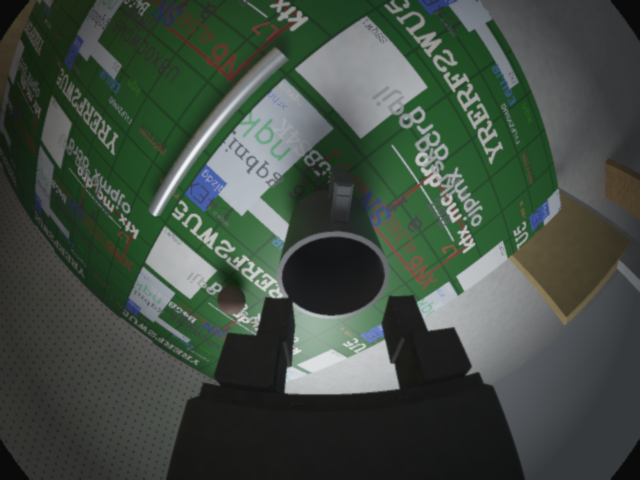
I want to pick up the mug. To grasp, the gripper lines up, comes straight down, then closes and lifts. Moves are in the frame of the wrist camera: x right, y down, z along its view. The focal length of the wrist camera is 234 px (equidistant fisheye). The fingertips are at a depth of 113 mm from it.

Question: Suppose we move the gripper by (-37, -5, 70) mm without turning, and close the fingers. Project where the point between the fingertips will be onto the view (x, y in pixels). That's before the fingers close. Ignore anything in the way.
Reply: (286, 279)

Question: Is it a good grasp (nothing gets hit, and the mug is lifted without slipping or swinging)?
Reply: Yes.

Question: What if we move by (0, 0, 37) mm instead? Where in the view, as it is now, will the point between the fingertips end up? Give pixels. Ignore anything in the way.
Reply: (335, 295)

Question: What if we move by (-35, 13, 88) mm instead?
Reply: (291, 295)

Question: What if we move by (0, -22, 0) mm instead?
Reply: (340, 267)

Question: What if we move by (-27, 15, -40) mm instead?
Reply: (273, 380)

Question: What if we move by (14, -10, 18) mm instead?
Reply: (361, 285)

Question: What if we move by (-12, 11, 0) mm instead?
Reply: (316, 332)

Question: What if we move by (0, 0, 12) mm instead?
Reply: (338, 305)
